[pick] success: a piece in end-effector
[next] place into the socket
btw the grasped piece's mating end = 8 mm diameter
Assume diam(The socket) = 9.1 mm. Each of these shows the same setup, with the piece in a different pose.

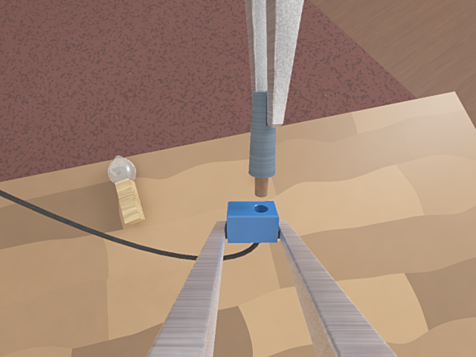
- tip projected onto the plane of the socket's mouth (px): (260, 208)
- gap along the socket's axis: 10.0 mm

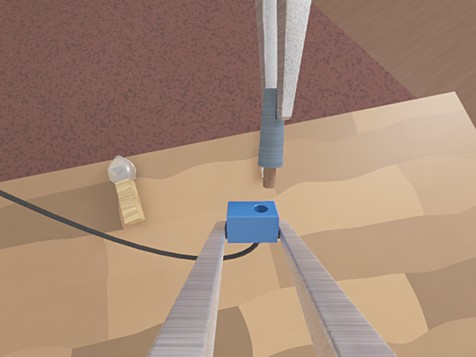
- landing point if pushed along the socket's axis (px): (268, 201)
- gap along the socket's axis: 11.1 mm

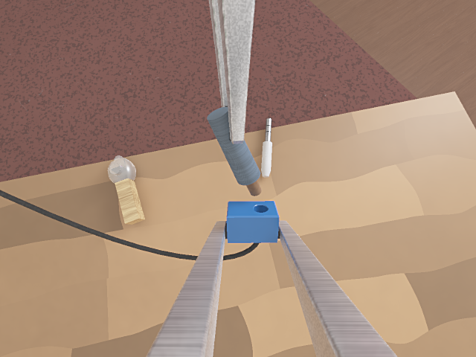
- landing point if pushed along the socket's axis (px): (255, 201)
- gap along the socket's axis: 7.0 mm

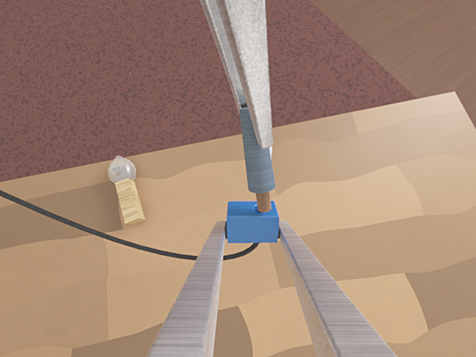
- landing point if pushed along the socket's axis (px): (264, 214)
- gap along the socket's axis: 3.9 mm

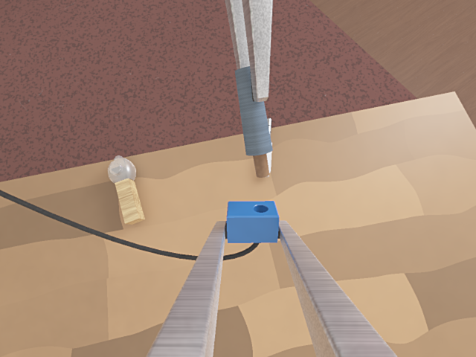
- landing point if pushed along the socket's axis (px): (261, 207)
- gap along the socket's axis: 22.0 mm

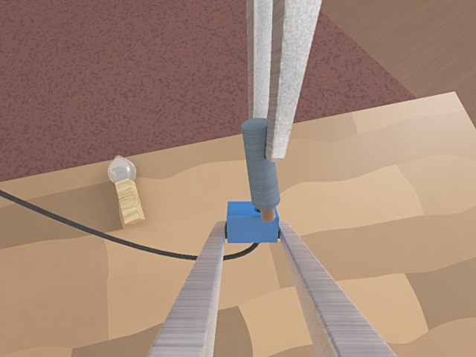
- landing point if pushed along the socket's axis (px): (268, 218)
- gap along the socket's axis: 1.2 mm

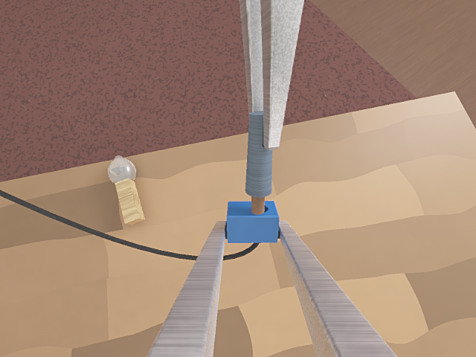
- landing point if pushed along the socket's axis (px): (257, 211)
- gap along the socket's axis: 0.2 mm

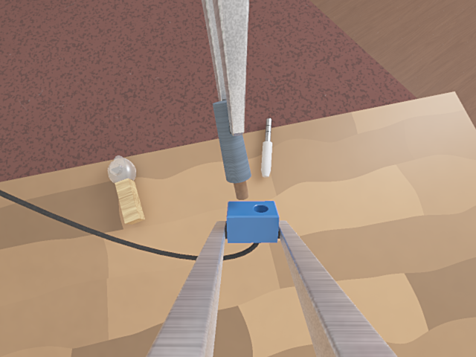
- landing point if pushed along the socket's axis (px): (242, 205)
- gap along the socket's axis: 6.5 mm
